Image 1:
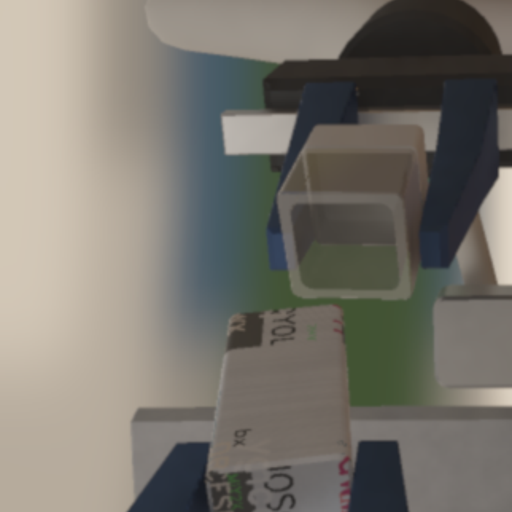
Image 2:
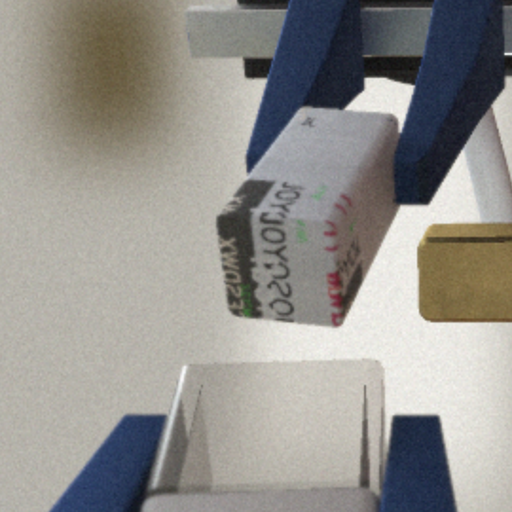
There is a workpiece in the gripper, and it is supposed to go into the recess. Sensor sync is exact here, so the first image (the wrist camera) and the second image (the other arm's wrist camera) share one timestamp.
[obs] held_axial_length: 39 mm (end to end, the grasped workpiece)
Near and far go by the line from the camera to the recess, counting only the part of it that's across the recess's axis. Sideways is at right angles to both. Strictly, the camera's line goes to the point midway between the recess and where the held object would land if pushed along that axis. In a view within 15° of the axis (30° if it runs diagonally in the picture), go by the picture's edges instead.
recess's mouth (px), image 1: (345, 247)
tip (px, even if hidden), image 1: (290, 354)
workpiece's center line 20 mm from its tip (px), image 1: (287, 428)
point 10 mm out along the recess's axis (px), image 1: (335, 275)
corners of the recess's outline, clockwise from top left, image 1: (288, 202), (392, 203), (400, 290), (302, 288)
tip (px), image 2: (278, 273)
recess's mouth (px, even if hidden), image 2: (287, 433)
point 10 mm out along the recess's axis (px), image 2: (294, 379)
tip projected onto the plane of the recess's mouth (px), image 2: (254, 417)
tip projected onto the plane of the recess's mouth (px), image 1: (327, 259)
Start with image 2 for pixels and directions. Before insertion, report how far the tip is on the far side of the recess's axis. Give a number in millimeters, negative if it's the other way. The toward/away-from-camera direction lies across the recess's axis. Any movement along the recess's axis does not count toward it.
-2.3
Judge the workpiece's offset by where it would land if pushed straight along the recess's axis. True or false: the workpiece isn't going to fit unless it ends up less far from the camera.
False
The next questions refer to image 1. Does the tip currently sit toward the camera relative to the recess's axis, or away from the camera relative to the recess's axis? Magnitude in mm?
4.7 mm away
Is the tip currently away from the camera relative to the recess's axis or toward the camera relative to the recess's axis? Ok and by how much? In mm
4.7 mm away
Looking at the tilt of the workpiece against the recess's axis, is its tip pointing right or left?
left
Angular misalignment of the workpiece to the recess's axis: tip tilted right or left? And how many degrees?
12° left
